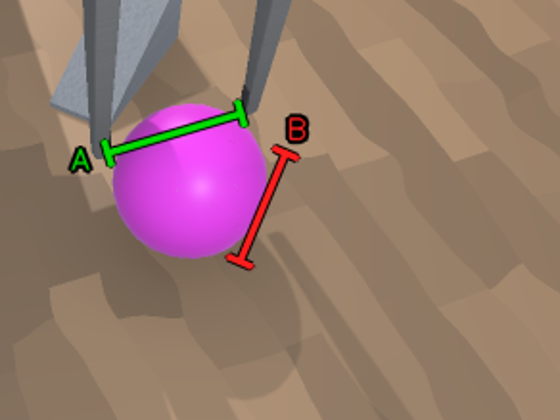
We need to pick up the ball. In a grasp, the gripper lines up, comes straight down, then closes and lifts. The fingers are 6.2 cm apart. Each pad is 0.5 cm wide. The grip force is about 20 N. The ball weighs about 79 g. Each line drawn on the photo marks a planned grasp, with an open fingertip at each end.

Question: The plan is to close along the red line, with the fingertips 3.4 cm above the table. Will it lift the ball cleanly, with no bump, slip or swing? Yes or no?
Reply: No
